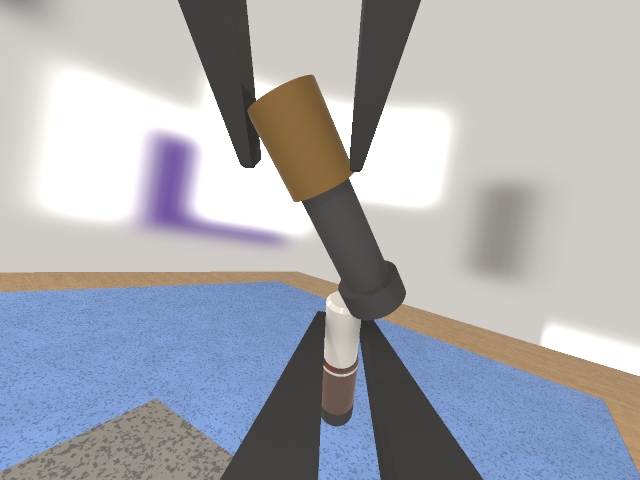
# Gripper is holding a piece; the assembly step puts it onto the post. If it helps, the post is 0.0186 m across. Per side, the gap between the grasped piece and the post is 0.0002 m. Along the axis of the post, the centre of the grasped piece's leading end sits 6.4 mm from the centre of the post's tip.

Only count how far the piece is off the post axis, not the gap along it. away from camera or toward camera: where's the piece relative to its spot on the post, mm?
toward camera, 5 mm

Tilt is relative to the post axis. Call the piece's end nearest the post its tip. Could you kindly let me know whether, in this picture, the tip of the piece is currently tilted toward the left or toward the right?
The tip is tilted toward the right.

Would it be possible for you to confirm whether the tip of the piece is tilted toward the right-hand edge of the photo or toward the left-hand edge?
It is tilted toward the right-hand edge.
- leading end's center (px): (376, 298)
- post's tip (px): (344, 298)
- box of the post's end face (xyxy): [330, 290, 359, 308]
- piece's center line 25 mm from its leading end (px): (355, 254)
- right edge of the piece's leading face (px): (406, 291)
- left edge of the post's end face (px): (330, 296)
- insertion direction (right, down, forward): [-0.03, 0.91, 0.41]
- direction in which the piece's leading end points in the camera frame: [0.43, 0.84, 0.33]
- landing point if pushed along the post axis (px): (374, 309)
